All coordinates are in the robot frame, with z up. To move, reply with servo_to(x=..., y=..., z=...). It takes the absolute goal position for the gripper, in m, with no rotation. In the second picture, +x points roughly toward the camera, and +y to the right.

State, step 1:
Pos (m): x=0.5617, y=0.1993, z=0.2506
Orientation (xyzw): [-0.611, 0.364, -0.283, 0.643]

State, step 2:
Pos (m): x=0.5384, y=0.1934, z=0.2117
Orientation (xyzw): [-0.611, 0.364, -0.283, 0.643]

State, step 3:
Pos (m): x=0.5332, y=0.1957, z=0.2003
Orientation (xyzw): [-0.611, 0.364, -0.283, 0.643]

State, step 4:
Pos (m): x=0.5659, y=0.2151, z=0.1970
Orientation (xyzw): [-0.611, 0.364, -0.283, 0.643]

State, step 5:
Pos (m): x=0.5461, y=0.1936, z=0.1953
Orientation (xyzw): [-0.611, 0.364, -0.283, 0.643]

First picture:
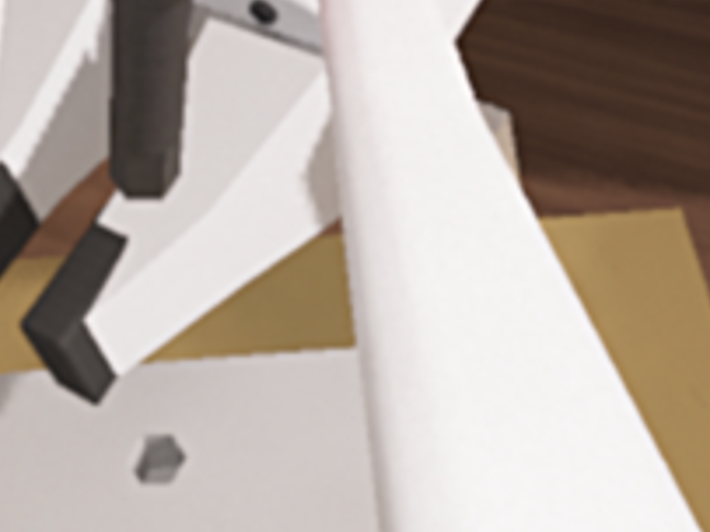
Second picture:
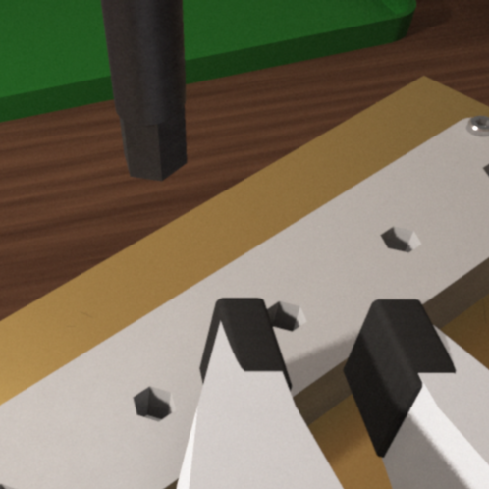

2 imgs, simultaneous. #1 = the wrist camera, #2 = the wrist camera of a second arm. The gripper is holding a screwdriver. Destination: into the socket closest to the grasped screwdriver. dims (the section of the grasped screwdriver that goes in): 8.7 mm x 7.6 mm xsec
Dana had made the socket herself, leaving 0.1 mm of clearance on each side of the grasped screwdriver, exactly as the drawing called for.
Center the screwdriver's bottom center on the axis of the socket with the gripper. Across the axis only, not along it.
servo_to(x=0.5403, y=0.1978, z=0.1953)
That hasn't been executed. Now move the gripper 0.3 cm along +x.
servo_to(x=0.5491, y=0.1936, z=0.1953)
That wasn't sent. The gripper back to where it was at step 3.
servo_to(x=0.5332, y=0.1957, z=0.2003)
